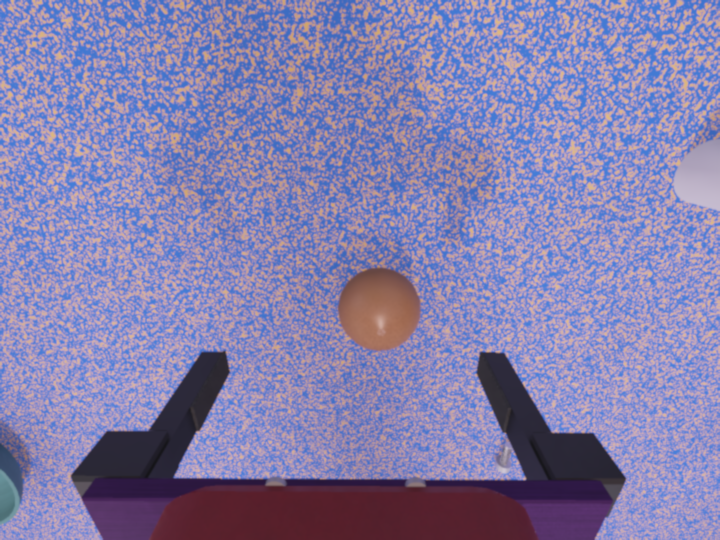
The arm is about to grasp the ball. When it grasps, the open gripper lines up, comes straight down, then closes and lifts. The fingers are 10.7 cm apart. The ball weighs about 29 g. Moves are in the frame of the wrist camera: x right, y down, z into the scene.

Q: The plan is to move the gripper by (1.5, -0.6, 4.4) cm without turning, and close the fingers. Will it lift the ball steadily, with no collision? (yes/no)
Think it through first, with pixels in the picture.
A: Open fingertips: (285, 330) and (477, 330)
Their height above the table: 2.5 cm
Way in: clear.
The fingers overlap it by 1.9 cm from their tips.
Width at the pads: 4.1 cm
Once gripped, the pads press on it about 20° from head-on.
Weight: about 29 g
Center of mass: (379, 308), 1.3 cm horizontally from the middle of where it's gripped
The pads can hold that.
Answer: yes
